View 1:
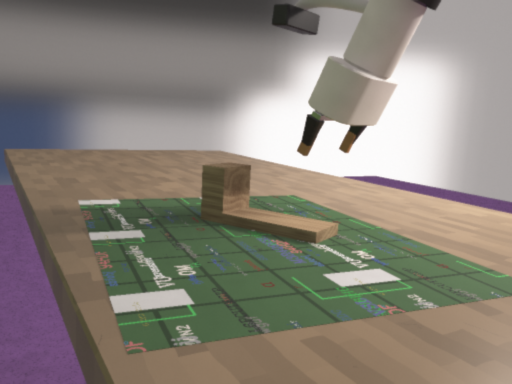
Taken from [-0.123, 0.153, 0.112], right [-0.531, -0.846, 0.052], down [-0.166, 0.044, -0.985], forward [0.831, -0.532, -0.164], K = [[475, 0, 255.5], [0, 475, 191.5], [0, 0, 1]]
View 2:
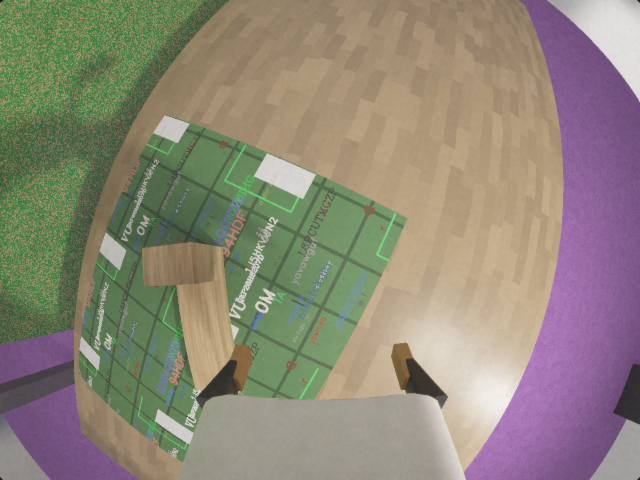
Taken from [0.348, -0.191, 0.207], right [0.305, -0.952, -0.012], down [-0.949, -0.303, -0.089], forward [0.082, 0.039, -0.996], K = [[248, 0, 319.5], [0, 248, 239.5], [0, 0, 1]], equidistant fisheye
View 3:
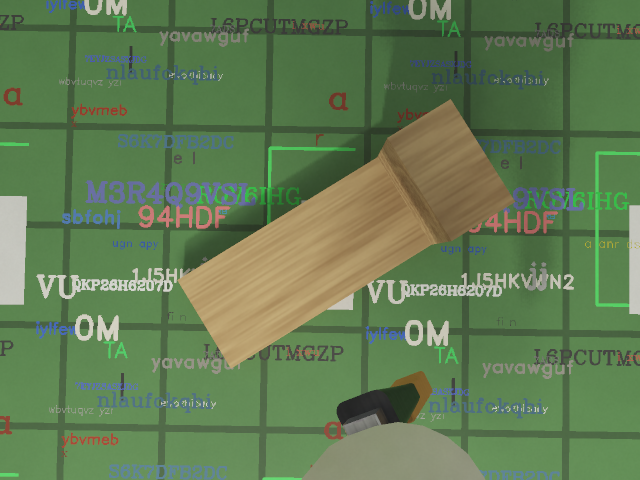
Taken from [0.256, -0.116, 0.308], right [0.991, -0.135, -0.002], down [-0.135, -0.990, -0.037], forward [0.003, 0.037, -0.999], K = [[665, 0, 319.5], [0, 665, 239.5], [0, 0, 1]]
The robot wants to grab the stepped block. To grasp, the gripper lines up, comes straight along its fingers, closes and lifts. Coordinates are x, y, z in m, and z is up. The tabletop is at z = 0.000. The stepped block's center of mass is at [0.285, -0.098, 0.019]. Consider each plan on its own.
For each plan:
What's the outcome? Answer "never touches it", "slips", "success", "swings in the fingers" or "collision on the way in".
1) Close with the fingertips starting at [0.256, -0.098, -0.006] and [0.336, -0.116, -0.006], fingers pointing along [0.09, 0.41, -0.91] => collision on the way in
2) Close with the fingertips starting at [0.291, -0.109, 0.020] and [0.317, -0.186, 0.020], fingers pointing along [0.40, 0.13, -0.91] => never touches it
